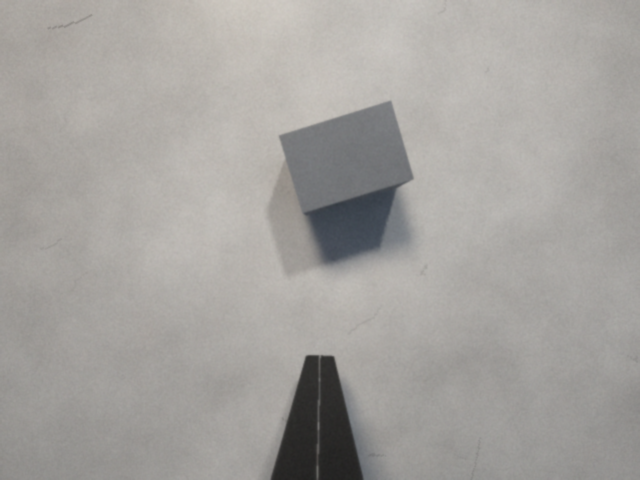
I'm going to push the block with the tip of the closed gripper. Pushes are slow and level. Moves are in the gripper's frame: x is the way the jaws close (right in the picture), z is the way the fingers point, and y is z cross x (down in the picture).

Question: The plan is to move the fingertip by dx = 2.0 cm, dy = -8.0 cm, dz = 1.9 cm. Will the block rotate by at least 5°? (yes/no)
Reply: yes

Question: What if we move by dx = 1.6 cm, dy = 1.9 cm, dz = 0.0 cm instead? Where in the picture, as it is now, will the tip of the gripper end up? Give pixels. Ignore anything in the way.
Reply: (360, 406)
